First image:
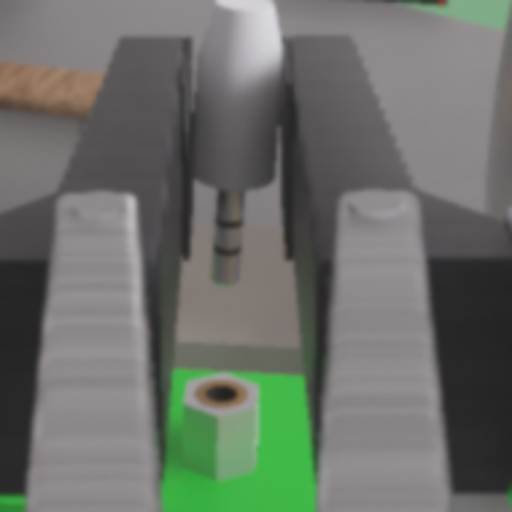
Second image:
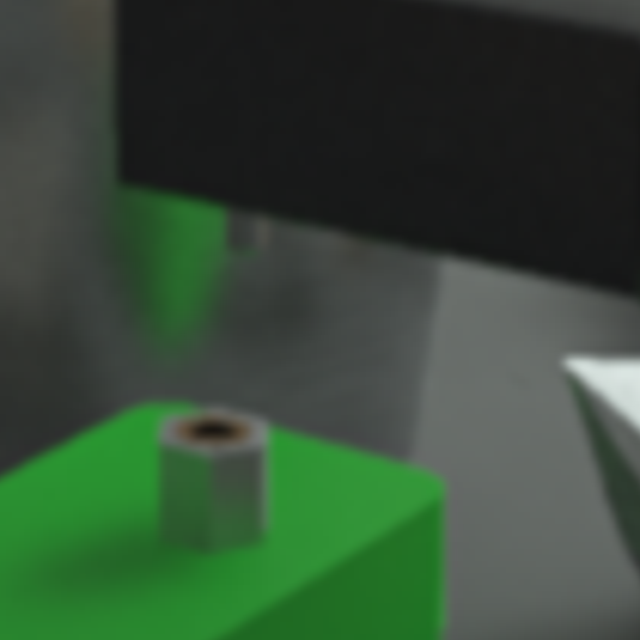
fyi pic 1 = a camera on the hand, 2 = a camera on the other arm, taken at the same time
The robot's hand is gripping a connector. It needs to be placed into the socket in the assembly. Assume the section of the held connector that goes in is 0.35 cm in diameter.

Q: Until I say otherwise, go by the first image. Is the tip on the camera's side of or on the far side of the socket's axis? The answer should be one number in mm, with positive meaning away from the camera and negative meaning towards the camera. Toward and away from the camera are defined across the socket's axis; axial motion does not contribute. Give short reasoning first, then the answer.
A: The first image: tip at (224, 282), socket at (221, 394)
The second image: tip at (245, 249), socket at (213, 431)
Let g be the gap along the axis, d the offset away from the first image's camera, and s the offset to the right in the first image
s ≈ 0.1 mm
In the first image it looks 12.9 mm out along the axis: 0.86 g + 0.51 d = 12.9
In the second image it looks 2.6 mm across the axis (right is positive): -0.86 d + 0.5 s = 2.6
Solving: g = 16.8 mm, d = -3.0 mm
=> -3.0
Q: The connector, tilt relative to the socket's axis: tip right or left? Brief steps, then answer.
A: Tip at (224, 282)
30 mm back along its center line: (241, 45)
If it were straight, that would be at (230, 44)
The difference has a component of 11.4 px right
At about 8.58 px/mm, that's 11.4 / 8.58 = 1.3 mm
Its top leans asin(1.3 / 30) = 2° that way, so its tip points left
=> left
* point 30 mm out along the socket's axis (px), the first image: (226, 169)
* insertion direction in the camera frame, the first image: [-0.02, 0.98, 0.21]
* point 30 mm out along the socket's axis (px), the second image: (215, 90)
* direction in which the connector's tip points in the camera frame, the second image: [-0.02, 0.99, 0.13]
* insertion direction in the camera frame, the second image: [0.00, 0.99, 0.17]
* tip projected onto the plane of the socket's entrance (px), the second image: (244, 438)
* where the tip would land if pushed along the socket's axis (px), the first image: (221, 406)
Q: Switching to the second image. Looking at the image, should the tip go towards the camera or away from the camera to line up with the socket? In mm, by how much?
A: 1.4 mm away
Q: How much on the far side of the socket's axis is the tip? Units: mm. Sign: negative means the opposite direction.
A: -1.4
